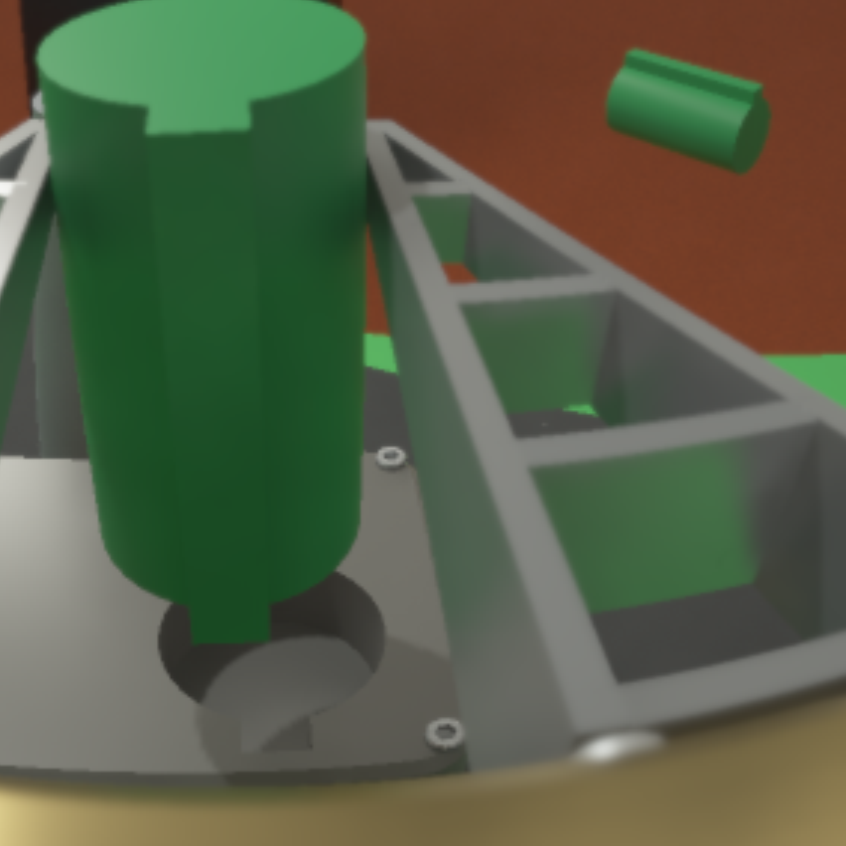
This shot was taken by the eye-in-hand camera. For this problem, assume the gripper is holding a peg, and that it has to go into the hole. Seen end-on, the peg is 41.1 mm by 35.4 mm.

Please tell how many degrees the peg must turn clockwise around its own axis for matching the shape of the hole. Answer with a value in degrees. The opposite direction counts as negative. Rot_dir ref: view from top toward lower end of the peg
0

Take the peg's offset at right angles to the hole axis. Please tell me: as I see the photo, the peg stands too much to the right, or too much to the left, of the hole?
Too much to the left

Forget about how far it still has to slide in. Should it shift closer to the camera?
No

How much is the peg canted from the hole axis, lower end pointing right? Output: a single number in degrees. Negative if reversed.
1
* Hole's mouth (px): (272, 635)
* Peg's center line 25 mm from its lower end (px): (222, 380)
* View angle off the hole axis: 38°
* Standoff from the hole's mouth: 36.2 mm
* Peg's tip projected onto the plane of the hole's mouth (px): (233, 665)
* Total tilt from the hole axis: 1°
